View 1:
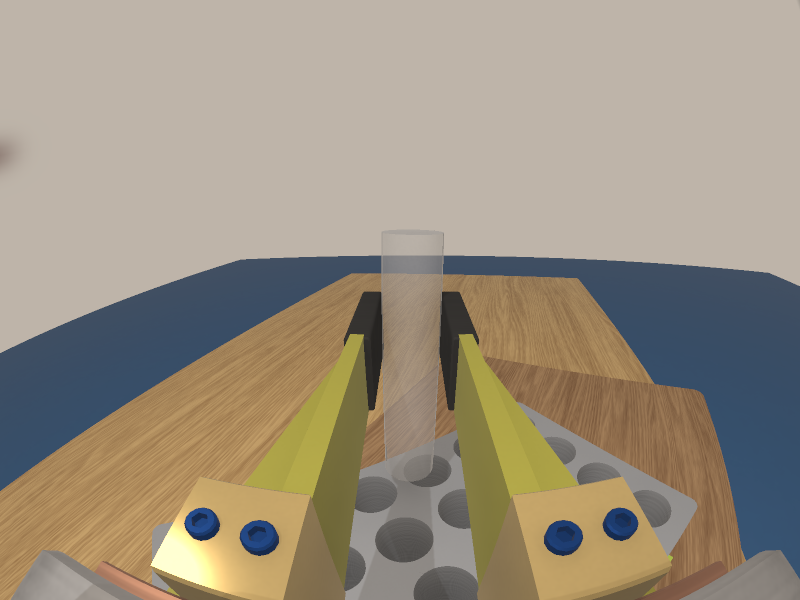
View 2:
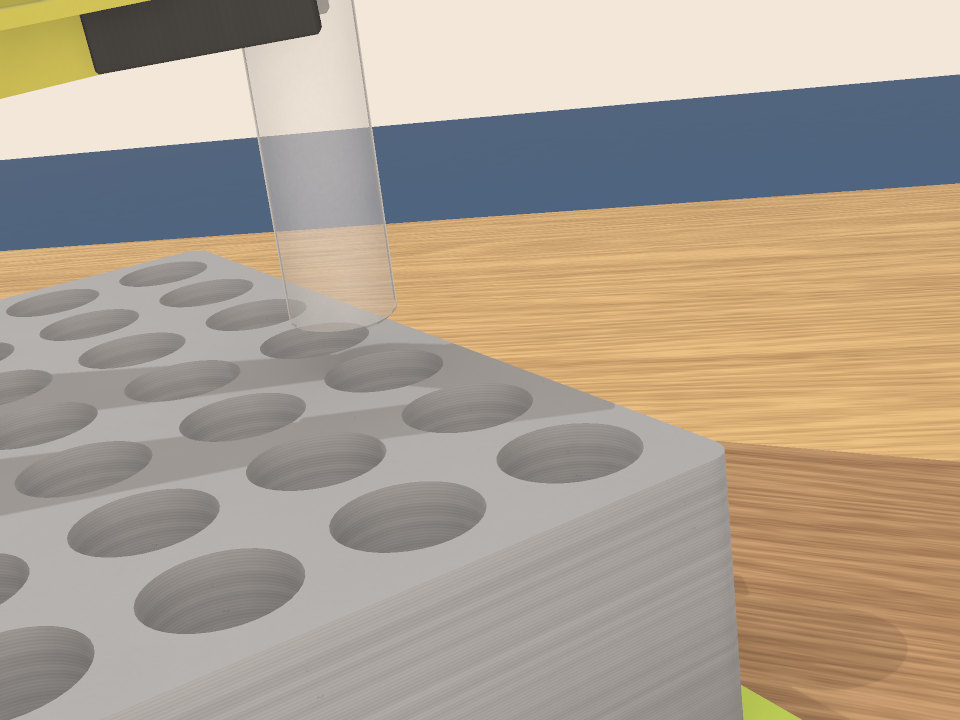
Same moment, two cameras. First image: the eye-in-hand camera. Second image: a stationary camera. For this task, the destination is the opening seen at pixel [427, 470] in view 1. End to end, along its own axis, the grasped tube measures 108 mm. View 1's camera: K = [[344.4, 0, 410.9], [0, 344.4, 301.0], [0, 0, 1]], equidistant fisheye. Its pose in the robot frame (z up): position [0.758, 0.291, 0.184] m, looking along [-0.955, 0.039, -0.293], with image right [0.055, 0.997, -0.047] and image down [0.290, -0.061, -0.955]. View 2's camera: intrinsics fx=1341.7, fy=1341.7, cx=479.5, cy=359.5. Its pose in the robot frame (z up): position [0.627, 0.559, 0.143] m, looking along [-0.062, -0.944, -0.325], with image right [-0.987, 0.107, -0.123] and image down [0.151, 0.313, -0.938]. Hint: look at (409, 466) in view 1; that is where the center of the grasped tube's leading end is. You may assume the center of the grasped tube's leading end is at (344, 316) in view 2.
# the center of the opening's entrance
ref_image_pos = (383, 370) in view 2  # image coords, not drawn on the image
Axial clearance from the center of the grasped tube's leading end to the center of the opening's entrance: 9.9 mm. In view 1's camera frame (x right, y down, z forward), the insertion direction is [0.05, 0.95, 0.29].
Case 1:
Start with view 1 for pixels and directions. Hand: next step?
Swing the grasped tube's tail end 4° left, pivoting on its tip. Shift the grasped tube 8.9 mm right and 6.8 mm farther from the camera. Then push it straight in.
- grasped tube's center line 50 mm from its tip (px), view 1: (410, 377)
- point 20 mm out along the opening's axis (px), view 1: (426, 441)
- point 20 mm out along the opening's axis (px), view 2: (369, 275)
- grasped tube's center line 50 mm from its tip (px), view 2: (305, 74)
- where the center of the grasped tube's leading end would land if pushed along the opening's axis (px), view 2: (351, 361)
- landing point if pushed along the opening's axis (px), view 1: (410, 480)
